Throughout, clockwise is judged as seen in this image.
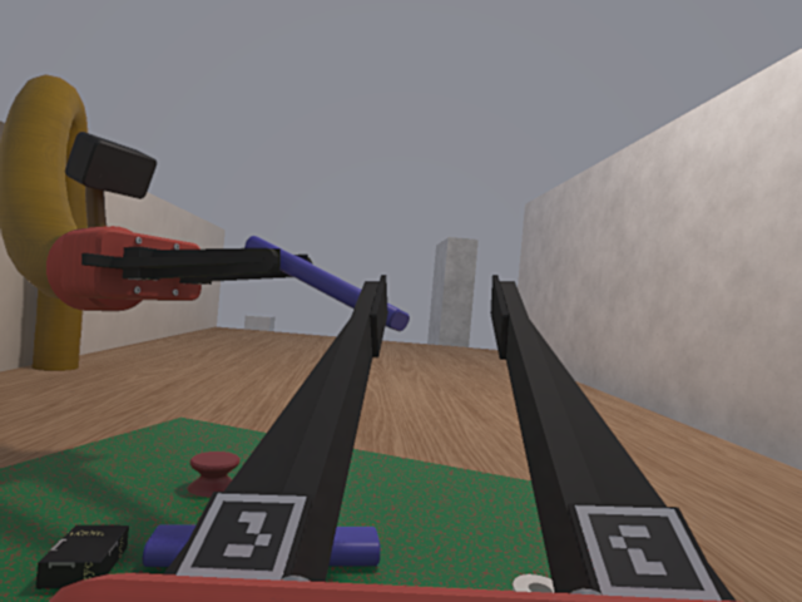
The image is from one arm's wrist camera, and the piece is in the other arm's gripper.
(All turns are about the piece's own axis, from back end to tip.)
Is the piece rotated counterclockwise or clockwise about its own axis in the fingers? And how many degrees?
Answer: Clockwise, 9°
